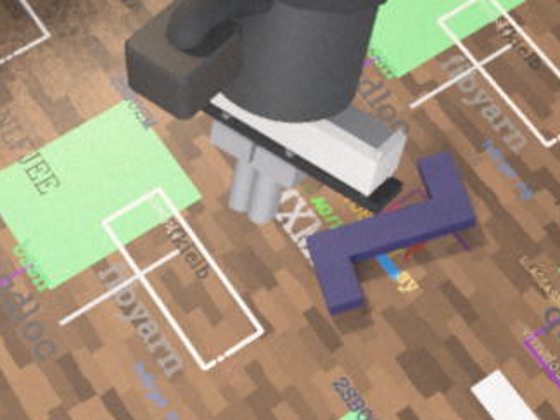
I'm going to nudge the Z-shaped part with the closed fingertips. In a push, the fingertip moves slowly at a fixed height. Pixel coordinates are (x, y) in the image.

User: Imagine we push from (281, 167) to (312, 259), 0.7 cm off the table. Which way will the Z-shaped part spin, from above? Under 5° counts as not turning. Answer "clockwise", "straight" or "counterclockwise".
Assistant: counterclockwise
